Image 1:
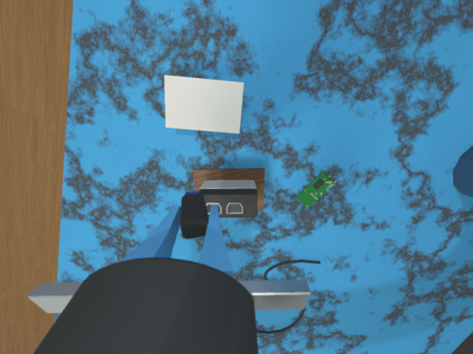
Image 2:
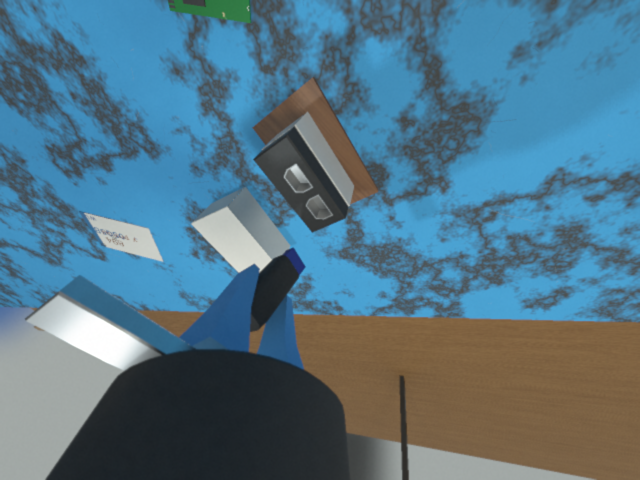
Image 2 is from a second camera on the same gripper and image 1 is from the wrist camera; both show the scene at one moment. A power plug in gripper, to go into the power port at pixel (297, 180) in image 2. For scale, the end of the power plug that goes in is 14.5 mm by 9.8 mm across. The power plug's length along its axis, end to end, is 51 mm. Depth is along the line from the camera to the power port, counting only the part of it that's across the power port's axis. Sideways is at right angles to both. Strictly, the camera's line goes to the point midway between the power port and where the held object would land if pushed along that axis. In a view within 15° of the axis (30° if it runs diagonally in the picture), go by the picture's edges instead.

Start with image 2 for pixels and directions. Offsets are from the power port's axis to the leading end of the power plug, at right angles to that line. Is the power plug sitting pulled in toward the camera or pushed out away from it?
Pushed out away from the camera, 37 mm.

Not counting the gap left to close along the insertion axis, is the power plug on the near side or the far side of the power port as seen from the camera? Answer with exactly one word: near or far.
far

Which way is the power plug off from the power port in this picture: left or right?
right

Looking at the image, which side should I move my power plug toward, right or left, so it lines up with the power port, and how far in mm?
Left, 18 mm

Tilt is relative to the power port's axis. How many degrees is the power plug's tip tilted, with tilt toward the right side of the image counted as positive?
12°

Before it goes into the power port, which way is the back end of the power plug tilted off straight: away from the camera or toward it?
The back end is tilted 8° toward the camera.

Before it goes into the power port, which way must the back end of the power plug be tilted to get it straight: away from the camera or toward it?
The back end must be tilted 8° away from the camera.
